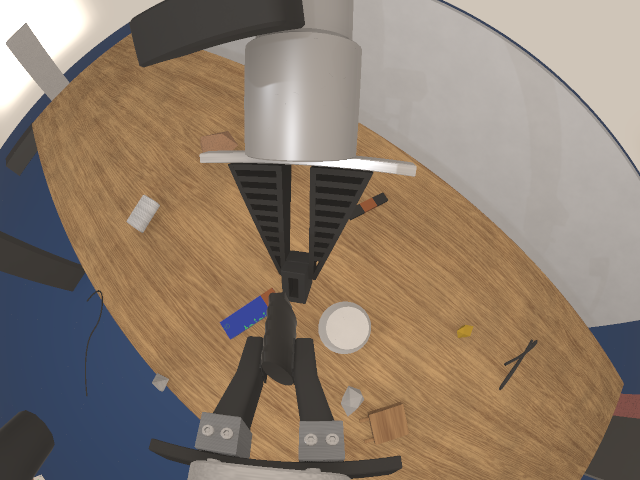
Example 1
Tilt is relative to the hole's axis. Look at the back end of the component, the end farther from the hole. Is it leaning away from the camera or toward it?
Away

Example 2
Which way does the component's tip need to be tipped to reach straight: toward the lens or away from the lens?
Away from the lens, by 4.6°.

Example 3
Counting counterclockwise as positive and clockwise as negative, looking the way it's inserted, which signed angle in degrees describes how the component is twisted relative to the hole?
12.8°

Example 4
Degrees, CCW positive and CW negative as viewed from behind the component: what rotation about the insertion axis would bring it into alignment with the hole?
-12.8°

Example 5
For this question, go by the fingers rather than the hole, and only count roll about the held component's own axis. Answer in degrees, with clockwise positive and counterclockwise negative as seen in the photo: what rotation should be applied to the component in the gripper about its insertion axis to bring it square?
+12.8°

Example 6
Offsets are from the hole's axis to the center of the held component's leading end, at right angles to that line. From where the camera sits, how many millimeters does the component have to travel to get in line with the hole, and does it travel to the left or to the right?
2.5 mm, to the right

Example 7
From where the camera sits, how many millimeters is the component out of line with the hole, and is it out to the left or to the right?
2.5 mm, to the left

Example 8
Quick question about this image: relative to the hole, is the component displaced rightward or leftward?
It's displaced leftward.

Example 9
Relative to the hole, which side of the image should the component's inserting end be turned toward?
Right

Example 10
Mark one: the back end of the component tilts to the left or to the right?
right

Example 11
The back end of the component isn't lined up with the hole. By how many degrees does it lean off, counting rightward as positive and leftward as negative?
+13.5°
